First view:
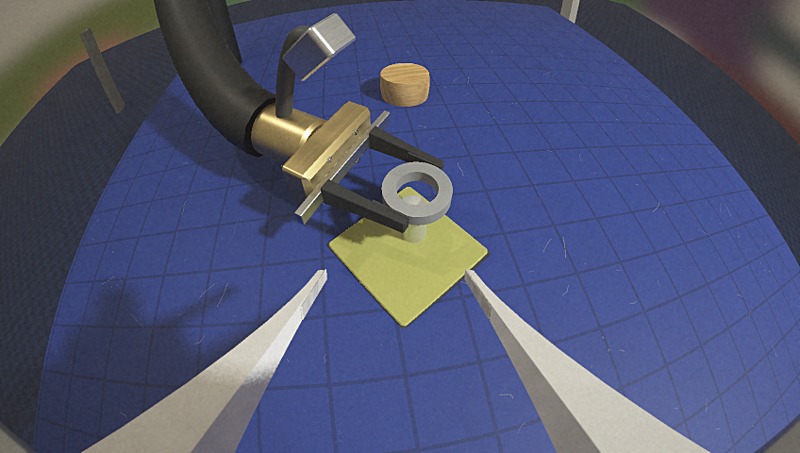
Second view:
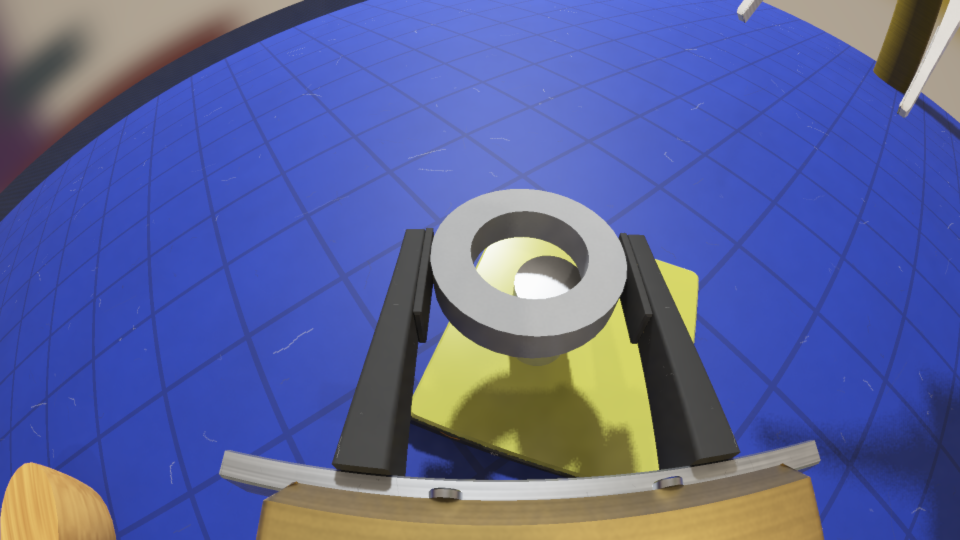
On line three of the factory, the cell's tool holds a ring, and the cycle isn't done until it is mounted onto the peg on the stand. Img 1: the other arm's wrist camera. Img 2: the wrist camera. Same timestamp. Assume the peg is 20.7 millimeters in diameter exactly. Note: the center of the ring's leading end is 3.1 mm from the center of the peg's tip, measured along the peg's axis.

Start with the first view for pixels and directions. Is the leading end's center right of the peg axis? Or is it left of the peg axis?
right
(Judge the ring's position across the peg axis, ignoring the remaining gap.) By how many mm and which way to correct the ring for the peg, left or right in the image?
3.9 mm left
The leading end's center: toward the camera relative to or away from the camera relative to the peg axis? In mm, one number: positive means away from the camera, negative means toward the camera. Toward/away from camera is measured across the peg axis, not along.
6.1
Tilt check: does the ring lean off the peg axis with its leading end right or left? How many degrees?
3.8 degrees left
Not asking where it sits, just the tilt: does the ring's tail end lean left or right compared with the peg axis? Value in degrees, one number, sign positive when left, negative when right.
-3.8
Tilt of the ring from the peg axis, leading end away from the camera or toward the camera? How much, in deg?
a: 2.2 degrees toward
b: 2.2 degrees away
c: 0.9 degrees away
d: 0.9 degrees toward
b
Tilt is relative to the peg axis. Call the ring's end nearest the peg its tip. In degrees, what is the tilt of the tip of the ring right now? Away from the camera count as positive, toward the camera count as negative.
+2.2°
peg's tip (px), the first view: [412, 206]
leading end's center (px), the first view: [416, 196]
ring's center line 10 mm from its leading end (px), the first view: [417, 188]
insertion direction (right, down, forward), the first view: [0.08, 0.59, 0.81]
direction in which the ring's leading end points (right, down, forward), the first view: [0.01, 0.56, 0.83]
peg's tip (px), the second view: [551, 284]
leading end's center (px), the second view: [526, 276]
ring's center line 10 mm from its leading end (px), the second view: [530, 251]
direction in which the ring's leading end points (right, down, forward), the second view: [-0.01, 0.65, 0.76]
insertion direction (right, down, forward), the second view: [-0.01, 0.59, 0.81]
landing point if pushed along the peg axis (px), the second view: [525, 283]
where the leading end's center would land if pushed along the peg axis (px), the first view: [416, 199]
